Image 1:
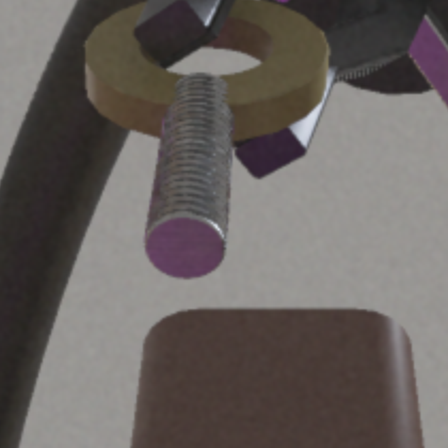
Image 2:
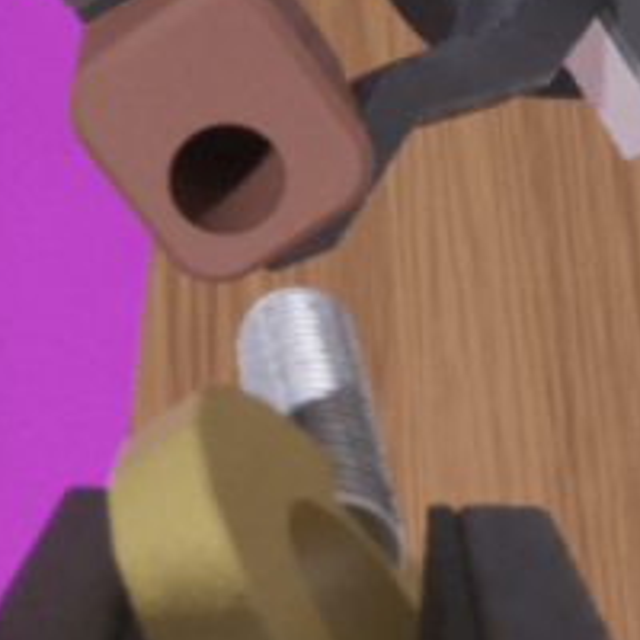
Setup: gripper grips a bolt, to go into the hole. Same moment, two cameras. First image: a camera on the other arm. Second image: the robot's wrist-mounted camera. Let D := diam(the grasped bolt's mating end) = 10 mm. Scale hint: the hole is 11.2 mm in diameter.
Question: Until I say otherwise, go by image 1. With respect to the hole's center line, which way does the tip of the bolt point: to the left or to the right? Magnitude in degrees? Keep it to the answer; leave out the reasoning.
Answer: 0°
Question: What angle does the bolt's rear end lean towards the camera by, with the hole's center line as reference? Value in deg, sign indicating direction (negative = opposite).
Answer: 0
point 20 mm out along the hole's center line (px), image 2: (235, 258)
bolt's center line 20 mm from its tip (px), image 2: (314, 454)
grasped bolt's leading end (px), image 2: (296, 339)
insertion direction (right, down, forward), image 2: [-0.09, -0.37, 0.93]
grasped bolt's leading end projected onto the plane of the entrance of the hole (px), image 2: (278, 236)
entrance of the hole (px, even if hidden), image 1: (244, 396)
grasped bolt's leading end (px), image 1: (184, 248)
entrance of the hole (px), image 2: (226, 180)
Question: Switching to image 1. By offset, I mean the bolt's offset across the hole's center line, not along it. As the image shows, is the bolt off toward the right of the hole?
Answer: No
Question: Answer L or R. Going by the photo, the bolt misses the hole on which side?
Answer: L
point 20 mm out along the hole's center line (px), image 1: (247, 273)
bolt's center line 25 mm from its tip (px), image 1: (197, 136)
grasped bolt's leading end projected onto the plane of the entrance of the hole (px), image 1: (170, 392)
